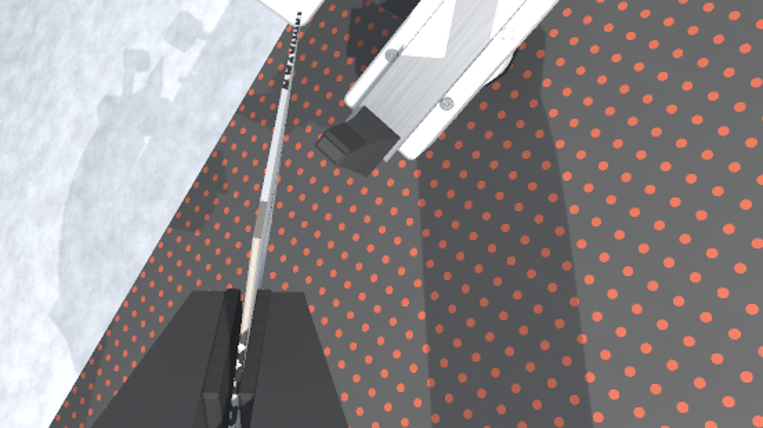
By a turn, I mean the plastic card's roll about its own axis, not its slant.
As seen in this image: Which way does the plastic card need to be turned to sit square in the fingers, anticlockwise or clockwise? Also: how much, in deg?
anticlockwise, 9°
